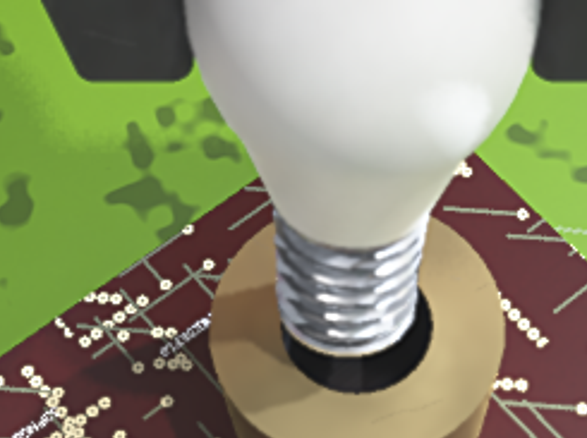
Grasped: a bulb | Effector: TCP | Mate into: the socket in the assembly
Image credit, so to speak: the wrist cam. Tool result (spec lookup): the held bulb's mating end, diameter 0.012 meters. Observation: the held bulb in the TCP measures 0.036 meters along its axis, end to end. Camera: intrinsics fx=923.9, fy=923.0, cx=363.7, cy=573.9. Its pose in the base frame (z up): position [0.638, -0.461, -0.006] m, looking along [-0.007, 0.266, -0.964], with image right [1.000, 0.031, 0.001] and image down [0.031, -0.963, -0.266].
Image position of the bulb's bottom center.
[345, 306]
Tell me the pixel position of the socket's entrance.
[357, 324]
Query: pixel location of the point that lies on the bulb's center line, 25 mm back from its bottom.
[362, 15]
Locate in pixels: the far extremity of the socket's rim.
[355, 258]
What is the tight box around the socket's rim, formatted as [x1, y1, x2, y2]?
[280, 258, 433, 394]
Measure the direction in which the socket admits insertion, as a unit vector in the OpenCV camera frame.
[0.00, 0.27, 0.96]
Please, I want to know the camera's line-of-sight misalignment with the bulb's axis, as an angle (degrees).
44°
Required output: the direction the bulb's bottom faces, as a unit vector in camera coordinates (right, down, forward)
[-0.06, 0.47, 0.88]
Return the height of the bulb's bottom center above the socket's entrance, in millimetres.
2 mm
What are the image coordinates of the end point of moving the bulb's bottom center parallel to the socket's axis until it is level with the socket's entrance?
[345, 321]
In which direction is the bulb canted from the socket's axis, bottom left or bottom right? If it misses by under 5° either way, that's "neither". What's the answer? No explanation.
neither
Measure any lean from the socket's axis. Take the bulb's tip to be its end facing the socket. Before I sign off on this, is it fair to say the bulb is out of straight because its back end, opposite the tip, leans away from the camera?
Yes
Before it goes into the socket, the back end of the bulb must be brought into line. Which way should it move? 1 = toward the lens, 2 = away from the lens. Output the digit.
1
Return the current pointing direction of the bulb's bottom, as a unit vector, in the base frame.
[-0.05, -0.22, -0.97]
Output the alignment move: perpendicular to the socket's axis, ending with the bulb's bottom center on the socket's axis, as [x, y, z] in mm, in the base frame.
[1.0, -0.3, 0.0]
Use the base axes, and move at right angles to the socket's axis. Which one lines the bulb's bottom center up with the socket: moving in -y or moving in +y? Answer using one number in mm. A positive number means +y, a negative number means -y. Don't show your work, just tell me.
0
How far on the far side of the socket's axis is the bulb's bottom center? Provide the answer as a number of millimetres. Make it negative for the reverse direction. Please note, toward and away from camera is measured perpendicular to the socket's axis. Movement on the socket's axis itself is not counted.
0
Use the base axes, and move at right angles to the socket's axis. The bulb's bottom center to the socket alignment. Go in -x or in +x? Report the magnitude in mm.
+x, 1 mm
